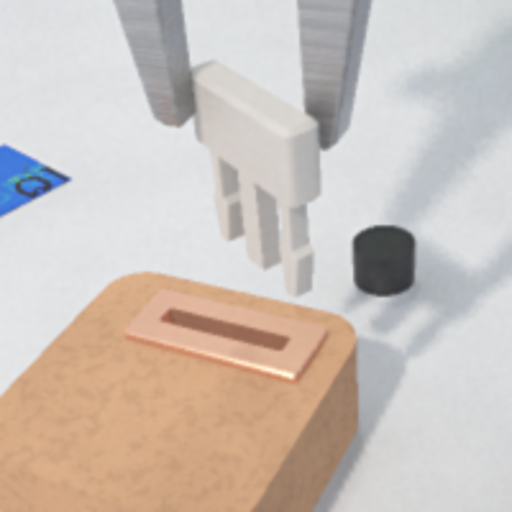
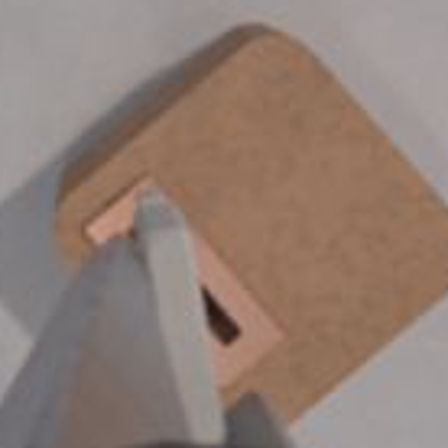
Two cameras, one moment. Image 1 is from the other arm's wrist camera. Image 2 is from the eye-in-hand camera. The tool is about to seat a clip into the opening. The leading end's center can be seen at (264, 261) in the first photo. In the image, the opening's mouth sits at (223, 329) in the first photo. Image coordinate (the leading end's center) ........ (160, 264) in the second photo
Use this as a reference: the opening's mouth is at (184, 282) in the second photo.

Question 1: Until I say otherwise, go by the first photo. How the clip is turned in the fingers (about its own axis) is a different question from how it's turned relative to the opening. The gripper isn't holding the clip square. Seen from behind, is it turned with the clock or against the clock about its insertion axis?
It's turned with the clock.
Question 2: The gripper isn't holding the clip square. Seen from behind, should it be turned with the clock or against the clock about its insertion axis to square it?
It should be turned against the clock.
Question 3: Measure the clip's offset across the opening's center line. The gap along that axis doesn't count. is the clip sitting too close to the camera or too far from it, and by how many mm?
too close to the camera, 9 mm
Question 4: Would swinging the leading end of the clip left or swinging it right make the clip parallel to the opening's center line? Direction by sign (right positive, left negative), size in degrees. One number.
0
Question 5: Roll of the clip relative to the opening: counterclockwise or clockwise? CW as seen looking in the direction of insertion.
clockwise
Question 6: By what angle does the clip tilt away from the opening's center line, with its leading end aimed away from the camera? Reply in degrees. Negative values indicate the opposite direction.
1
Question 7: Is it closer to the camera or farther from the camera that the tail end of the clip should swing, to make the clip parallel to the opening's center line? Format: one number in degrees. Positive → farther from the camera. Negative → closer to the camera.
1
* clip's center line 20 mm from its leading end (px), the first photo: (256, 174)
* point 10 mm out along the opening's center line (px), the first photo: (218, 293)
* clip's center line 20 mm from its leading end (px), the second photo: (172, 306)
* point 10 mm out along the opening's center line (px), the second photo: (190, 301)
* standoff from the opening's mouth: 23 mm
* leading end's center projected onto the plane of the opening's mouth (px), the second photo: (150, 225)
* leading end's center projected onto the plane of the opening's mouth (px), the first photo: (273, 348)
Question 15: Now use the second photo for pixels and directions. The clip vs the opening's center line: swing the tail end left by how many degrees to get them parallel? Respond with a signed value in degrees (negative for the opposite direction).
1
